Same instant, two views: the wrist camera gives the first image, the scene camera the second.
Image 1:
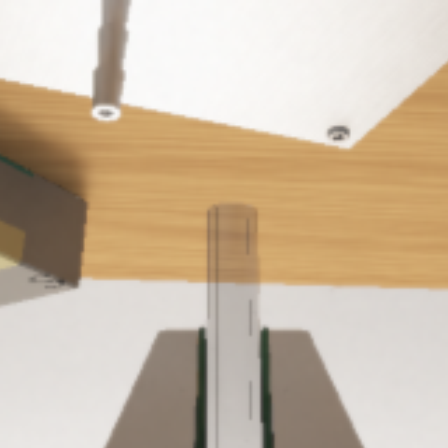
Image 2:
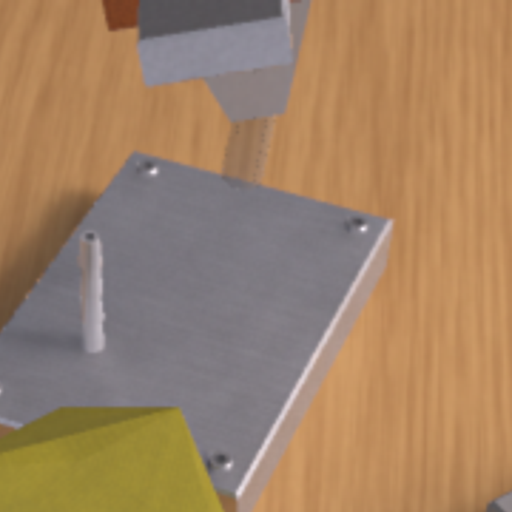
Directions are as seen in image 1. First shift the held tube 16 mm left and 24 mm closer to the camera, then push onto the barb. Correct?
Not yet. Swing the held tube's back end 7° closer to the camera, pivoting on its leading end. Then make that move, and push it straight on.
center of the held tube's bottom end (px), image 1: [232, 209]
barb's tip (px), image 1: [105, 113]
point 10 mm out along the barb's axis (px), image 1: [98, 193]
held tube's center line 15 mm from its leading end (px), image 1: [233, 323]
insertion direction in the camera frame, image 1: [0.00, -0.80, 0.60]
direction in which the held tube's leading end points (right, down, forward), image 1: [0.00, -0.87, 0.50]
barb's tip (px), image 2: [89, 236]
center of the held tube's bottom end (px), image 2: [241, 178]
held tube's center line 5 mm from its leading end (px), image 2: [246, 152]
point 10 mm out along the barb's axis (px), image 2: [88, 185]
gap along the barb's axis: 1 mm
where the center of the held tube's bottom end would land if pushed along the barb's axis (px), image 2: [240, 182]
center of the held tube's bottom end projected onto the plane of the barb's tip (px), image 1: [232, 202]
